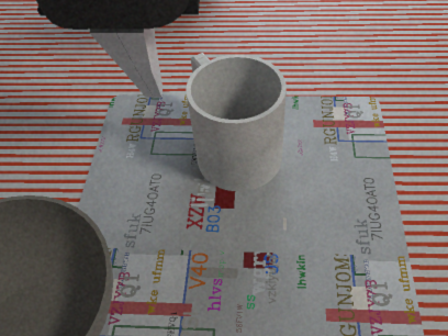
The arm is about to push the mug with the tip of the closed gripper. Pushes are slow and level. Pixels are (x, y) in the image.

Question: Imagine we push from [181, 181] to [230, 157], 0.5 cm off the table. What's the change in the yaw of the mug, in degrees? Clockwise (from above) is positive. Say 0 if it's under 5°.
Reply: -15
